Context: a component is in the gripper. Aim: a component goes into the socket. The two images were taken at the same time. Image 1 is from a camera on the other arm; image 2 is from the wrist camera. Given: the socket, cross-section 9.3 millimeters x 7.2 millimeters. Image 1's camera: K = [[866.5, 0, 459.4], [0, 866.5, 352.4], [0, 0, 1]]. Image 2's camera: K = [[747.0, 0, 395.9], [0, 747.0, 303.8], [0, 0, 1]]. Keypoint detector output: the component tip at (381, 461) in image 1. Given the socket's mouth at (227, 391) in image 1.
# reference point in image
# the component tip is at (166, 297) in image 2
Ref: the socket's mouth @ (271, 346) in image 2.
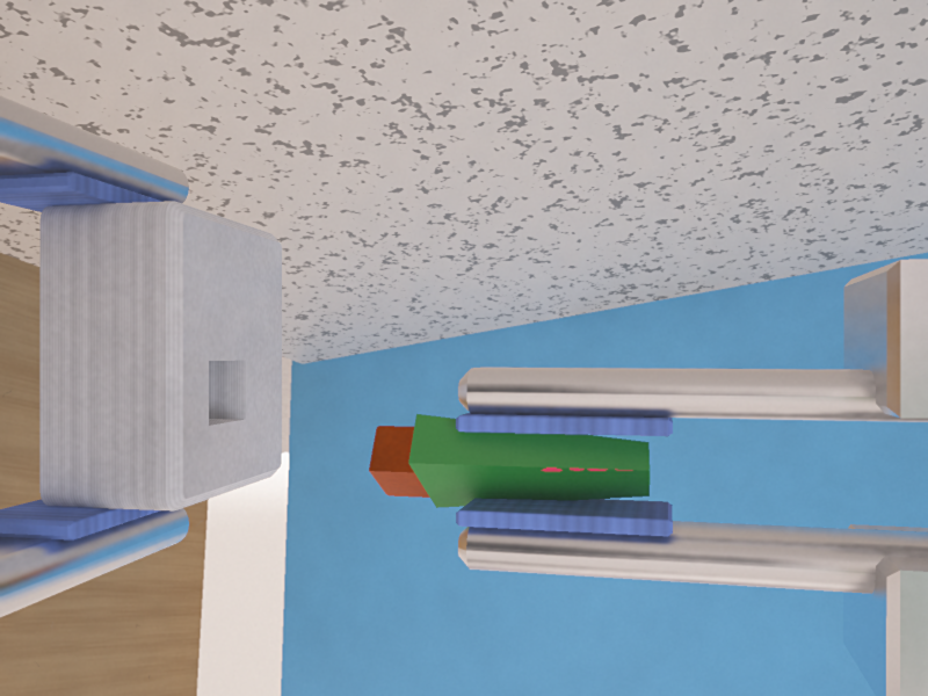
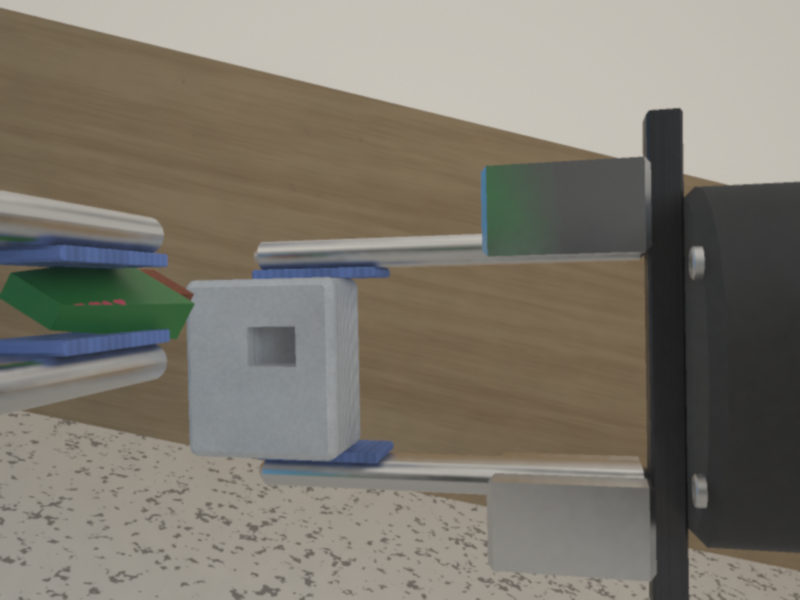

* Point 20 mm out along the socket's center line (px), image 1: (393, 393)
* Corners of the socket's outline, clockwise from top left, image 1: (208, 360), (245, 360), (245, 419), (208, 425)
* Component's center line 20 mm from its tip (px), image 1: (537, 466)
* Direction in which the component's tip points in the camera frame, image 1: [-0.97, 0.00, 0.23]
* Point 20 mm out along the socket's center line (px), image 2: (219, 356)
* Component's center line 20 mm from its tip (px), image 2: (95, 299)
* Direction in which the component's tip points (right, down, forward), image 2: [0.19, -0.02, 0.98]
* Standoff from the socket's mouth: 15.3 mm
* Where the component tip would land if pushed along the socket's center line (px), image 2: (211, 296)
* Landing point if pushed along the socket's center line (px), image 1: (268, 458)
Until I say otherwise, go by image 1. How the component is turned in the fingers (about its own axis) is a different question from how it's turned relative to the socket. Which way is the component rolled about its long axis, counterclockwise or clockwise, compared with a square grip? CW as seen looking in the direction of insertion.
Clockwise
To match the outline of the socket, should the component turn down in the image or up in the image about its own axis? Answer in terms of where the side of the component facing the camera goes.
Down
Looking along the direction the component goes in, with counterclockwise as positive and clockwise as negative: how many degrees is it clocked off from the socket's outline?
-30°
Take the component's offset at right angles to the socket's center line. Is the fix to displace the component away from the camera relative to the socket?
No
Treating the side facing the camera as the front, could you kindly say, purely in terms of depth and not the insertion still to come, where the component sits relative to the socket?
Behind it
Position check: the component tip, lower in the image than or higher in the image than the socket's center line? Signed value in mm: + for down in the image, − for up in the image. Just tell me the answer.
+8.1
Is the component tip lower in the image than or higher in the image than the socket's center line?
Lower
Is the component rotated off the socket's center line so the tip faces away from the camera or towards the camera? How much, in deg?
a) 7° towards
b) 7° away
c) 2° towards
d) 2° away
d
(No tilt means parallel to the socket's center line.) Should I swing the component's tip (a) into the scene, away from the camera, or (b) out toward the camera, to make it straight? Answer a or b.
b
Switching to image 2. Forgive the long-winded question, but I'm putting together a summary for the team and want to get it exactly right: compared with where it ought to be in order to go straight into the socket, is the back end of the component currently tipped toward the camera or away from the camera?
Toward
